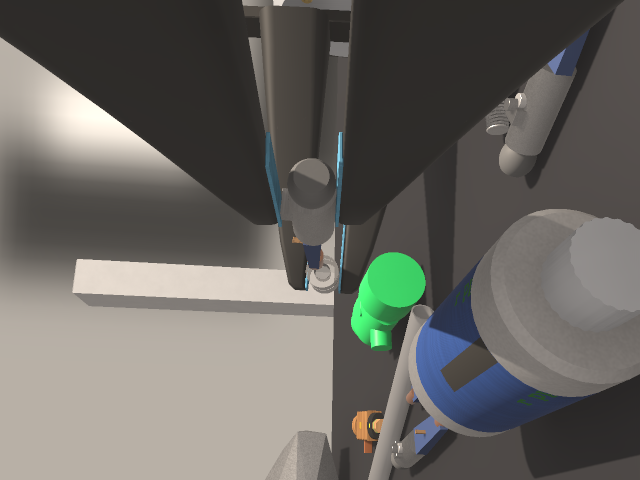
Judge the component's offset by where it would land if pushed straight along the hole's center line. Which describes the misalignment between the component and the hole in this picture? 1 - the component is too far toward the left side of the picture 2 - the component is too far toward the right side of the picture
1

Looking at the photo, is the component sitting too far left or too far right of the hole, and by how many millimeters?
Too far left, 0.9 mm

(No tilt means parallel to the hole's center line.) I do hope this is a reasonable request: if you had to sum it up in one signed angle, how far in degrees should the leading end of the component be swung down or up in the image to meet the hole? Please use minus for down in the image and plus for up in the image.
+5°

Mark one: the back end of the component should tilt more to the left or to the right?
left

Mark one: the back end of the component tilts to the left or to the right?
right

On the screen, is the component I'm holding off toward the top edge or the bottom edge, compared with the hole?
bottom
